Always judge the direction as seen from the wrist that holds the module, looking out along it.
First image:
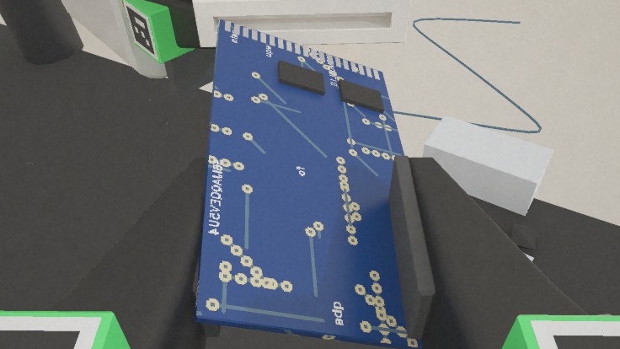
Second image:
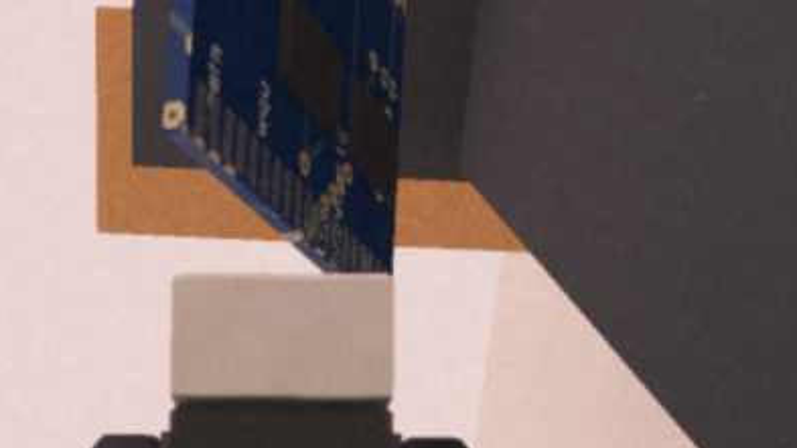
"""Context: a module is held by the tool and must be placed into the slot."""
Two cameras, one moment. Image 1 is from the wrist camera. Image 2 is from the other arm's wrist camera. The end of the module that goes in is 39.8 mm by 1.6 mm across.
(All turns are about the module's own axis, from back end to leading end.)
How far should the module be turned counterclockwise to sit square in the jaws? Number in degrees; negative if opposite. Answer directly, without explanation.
24
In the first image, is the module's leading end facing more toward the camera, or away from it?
away
